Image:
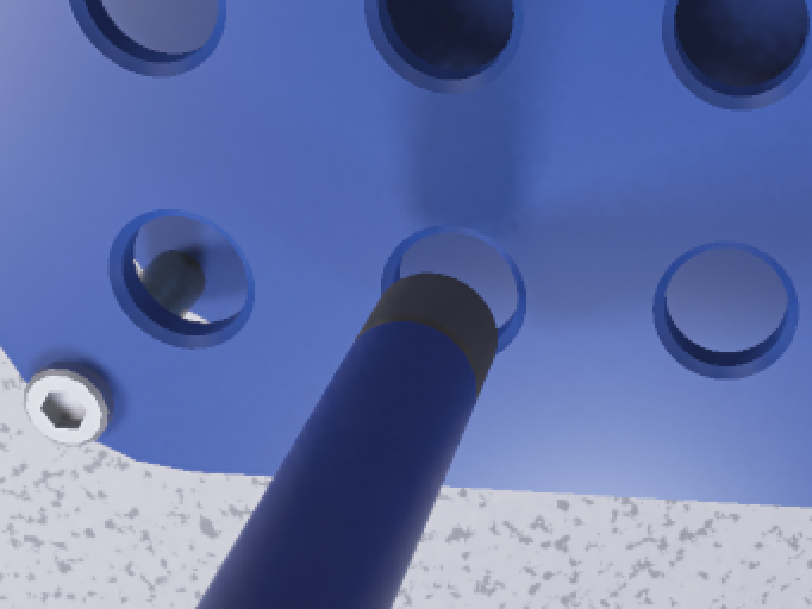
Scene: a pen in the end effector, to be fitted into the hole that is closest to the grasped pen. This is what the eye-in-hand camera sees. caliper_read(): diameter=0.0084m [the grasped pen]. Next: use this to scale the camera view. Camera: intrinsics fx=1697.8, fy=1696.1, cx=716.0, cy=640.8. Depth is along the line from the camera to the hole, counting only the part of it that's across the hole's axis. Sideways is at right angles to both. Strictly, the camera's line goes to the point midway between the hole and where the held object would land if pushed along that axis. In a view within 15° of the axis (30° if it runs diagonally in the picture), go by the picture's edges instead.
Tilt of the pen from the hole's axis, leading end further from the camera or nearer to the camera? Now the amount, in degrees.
1° nearer

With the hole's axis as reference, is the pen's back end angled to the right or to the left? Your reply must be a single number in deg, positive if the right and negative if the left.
-1

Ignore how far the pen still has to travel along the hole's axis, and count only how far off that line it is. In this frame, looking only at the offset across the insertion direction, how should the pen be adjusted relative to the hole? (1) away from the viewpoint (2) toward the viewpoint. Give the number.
1

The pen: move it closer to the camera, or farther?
Farther
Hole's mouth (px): (453, 296)
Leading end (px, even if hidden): (438, 327)
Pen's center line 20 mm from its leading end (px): (371, 461)
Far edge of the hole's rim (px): (430, 348)
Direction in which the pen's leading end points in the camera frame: [0.05, -0.54, 0.84]
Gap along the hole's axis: 8 mm
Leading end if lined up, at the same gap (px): (433, 341)
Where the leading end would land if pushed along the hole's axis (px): (458, 282)
